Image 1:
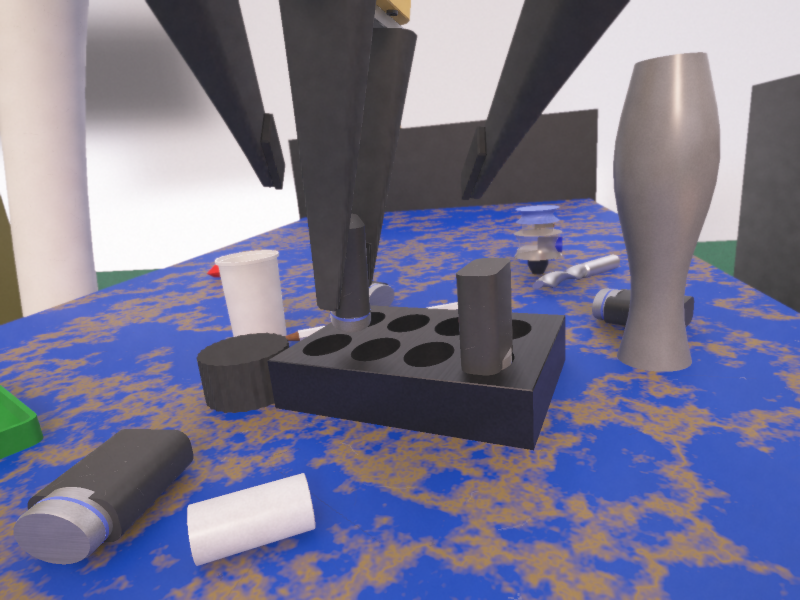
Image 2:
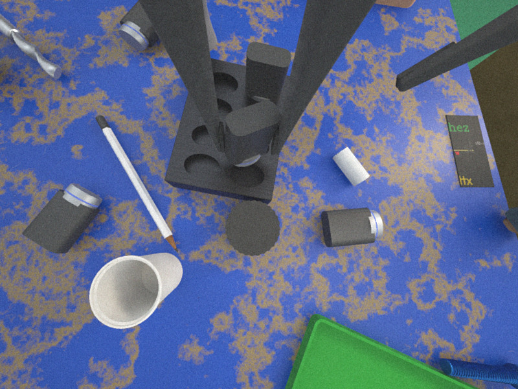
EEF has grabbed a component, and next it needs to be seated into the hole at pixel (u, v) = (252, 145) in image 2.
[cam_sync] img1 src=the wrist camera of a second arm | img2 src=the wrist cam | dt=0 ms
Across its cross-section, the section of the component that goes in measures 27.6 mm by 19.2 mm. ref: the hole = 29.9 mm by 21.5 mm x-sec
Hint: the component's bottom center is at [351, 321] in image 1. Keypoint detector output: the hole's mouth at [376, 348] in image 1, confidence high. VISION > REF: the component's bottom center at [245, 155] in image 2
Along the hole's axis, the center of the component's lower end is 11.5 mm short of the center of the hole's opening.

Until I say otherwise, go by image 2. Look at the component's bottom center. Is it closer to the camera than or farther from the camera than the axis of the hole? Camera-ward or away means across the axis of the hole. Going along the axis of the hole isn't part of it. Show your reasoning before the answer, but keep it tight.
Image 2: bottom at [245, 155], hole at [252, 145]
Image 1: bottom at [351, 321], hole at [376, 348]
Let g be the gap along the axis, d the offset away from image 2's camera, and s the offset to the right in image 2
s ≈ -5.4 mm
In image 2 it looks -8.3 mm out along the axis: 0.42 g + 0.91 d + 0.03 s = -8.3
In image 1 it looks 14.6 mm out along the axis: 0.93 g - 0.15 d - 0.32 s = 14.6
Solving: g = 11.5 mm, d = -14.3 mm
So: Closer
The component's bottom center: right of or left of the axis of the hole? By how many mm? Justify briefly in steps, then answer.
Bottom at [245, 155], hole at [252, 145]
Gap along the axis ≈ 11.5 mm
Pushed straight in, it lands at [244, 160]
Its miss has a component of 6.2 px left
Scale that way ≈ 1.16 px/mm
Offset = 6.2 / 1.16 = 5.3 mm
So: Left, 5.3 mm
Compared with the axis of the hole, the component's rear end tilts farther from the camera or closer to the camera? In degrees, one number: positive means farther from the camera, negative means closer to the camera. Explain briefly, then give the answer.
Bottom at [245, 155]
30 mm back along its center line: [249, 135]
If it were straight, that would be at [246, 137]
The difference has a component of 3.3 px farther from the camera
At about 1.41 px/mm, that's 3.3 / 1.41 = 2.3 mm
Its rear end leans asin(2.3 / 30) = 4° that way, so its bottom points closer to the camera
So: 4
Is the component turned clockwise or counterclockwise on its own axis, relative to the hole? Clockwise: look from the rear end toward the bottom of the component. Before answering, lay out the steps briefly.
Across its bottom, its midline runs from [230, 161] to [259, 149]
Matched to the hole, that would run from [229, 151] to [260, 158]
So it's rolled about 37° counterclockwise
So: Counterclockwise
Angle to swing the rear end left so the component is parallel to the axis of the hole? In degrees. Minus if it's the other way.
4
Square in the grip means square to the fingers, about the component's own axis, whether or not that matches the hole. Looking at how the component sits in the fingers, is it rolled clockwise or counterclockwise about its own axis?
Counterclockwise
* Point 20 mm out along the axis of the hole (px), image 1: [371, 308]
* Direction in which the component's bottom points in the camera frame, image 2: [-0.17, 0.25, 0.95]
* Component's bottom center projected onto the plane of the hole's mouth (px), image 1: [353, 343]
